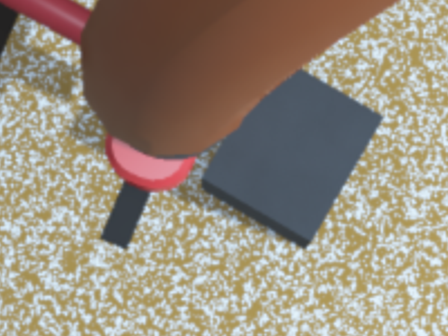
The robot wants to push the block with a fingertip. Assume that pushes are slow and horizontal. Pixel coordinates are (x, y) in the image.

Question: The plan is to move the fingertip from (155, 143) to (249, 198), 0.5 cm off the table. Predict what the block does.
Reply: It slides, and turns counterclockwise by about 20° (seen from above).

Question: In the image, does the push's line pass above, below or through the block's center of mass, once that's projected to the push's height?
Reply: Below it

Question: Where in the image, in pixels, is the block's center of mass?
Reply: (290, 154)

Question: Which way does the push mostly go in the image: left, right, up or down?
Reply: right
